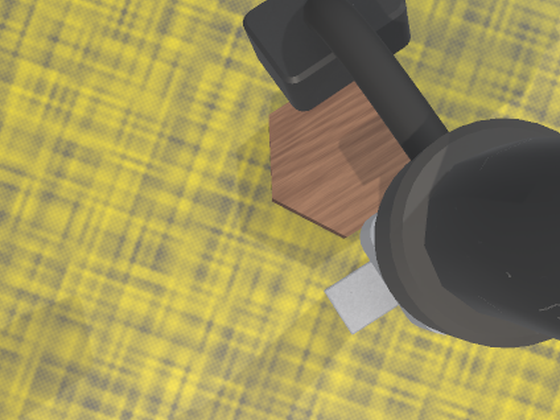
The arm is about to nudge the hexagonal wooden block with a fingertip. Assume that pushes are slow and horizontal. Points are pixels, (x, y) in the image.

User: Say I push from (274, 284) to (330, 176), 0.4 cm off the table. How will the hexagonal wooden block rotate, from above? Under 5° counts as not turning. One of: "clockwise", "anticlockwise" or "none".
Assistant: none
